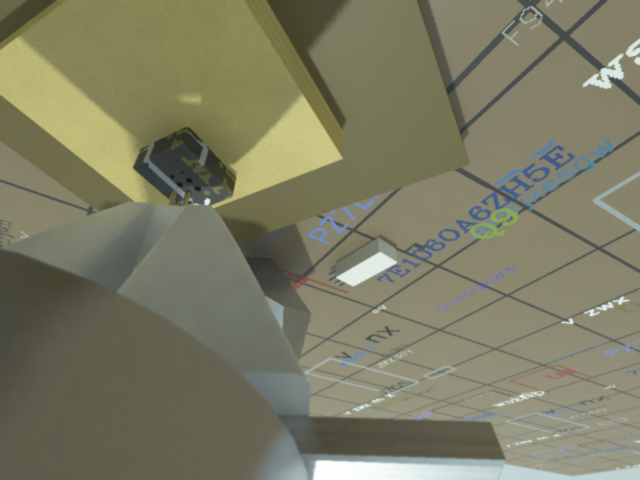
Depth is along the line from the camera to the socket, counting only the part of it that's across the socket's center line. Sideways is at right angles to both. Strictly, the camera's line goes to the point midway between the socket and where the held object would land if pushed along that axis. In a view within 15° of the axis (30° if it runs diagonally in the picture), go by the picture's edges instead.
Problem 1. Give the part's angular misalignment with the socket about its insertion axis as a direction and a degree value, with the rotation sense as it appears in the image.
clockwise 30 deg

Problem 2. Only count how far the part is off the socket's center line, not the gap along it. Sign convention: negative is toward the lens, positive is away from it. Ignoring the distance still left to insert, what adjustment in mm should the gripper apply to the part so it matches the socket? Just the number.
1

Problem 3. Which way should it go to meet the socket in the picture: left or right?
Left

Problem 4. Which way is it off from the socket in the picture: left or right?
Right
